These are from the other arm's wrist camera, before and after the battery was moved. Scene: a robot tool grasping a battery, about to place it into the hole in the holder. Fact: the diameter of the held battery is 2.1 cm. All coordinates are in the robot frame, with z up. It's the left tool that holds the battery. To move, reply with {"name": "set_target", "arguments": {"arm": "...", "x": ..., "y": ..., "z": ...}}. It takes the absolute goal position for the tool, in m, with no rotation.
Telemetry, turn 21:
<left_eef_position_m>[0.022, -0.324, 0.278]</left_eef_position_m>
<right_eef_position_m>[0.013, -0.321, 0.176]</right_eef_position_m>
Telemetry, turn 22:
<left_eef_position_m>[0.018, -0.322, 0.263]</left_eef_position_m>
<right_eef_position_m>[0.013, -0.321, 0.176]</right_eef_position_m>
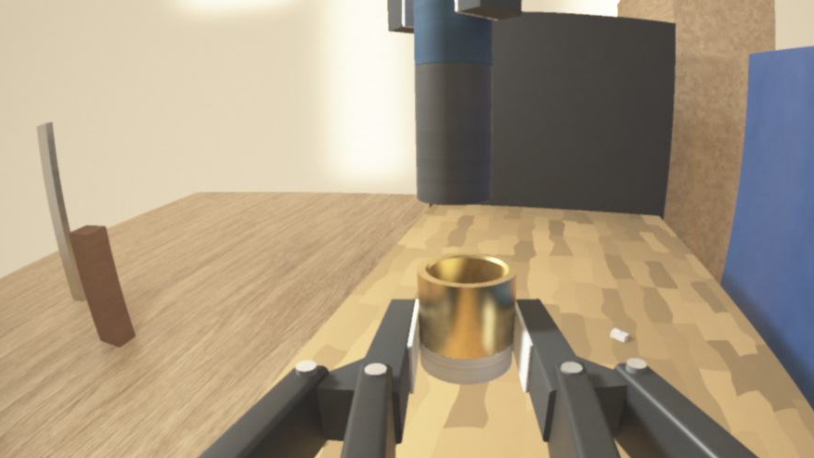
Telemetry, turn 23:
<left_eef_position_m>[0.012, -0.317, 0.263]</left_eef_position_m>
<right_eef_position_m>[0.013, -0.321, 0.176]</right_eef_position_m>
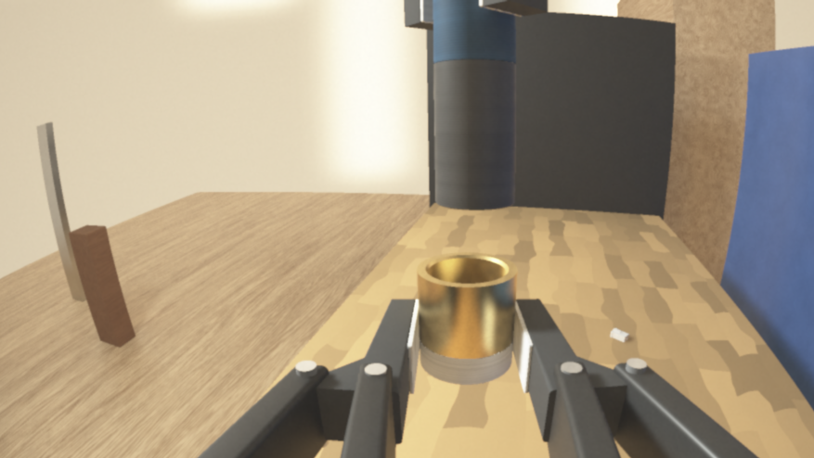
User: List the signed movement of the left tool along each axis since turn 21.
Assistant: [-0.010, 0.007, -0.015]
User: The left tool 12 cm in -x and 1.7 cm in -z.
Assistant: {"name": "set_target", "arguments": {"arm": "left", "x": -0.108, "y": -0.317, "z": 0.246}}
